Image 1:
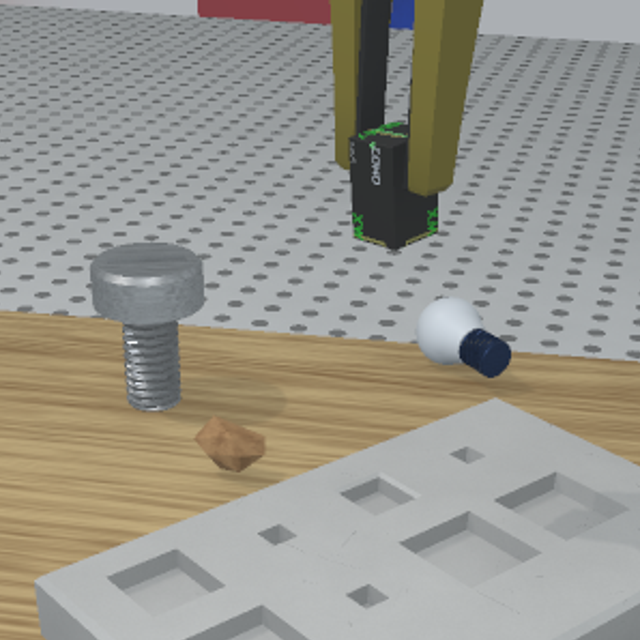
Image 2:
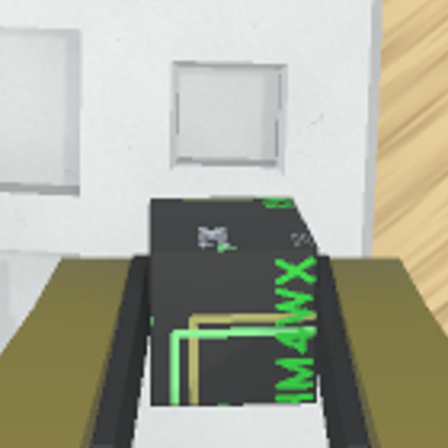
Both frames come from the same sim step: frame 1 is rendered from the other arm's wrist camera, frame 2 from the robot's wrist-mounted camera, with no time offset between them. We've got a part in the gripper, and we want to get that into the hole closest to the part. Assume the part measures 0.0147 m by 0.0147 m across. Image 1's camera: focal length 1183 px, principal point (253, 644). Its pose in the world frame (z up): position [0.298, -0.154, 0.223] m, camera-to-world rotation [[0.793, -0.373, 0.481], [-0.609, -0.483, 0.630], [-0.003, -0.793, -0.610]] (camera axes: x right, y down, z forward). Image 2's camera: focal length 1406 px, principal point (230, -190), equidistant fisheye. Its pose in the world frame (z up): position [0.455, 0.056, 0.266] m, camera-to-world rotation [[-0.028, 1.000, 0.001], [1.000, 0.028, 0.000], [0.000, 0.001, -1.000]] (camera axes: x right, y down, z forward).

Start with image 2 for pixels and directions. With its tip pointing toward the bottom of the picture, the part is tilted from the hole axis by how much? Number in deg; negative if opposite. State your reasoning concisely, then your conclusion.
Tip at (220, 265)
20 mm back along its center line: (231, 317)
If it were straight, that would be at (219, 334)
The difference has a component of 17.0 px toward the top of the picture
At about 10.14 px/mm, that's 17.0 / 10.14 = 1.7 mm
Its tail end leans asin(1.7 / 20) = 5° that way, so its tip points toward the bottom of the picture
So: 5
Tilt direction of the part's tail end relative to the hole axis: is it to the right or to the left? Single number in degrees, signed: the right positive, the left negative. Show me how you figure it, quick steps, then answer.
Tip at (220, 265)
20 mm back along its center line: (231, 317)
If it were straight, that would be at (219, 334)
The difference has a component of 12.0 px to the right
At about 11.11 px/mm, that's 12.0 / 11.11 = 1.1 mm
Its tail end leans asin(1.1 / 20) = 3° that way, so its tip points to the left
So: 3
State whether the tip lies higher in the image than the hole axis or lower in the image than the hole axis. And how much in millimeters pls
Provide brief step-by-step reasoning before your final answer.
Tip at (220, 265), hole at (228, 119)
Gap along the axis ≈ 73.0 mm
Pushed straight in, it lands at (224, 115)
Its miss has a component of 3.7 px toward the top of the picture
Scale that way ≈ 6.27 px/mm
Offset = 3.7 / 6.27 = 0.6 mm
So: higher, 0.6 mm
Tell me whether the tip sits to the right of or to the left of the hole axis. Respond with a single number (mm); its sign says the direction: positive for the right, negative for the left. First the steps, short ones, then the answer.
Tip at (220, 265), hole at (228, 119)
Gap along the axis ≈ 73.0 mm
Pushed straight in, it lands at (224, 115)
Its miss has a component of 4.3 px to the left
Scale that way ≈ 6.47 px/mm
Offset = 4.3 / 6.47 = 0.7 mm
So: -0.7
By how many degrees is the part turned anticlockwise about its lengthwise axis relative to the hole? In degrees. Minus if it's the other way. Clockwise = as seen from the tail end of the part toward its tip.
2
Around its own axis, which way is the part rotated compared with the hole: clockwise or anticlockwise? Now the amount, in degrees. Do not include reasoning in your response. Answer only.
anticlockwise, 2°
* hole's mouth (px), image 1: (377, 492)
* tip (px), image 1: (395, 235)
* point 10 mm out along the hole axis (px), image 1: (379, 461)
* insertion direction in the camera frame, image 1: [0.00, 0.79, 0.61]
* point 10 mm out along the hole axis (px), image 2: (228, 134)
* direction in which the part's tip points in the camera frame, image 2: [-0.05, 0.08, 1.00]
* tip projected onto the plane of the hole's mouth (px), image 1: (377, 494)
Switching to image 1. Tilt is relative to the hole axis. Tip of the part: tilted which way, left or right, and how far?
6° to the right
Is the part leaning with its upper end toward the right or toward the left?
Its upper end is leaning toward the left.
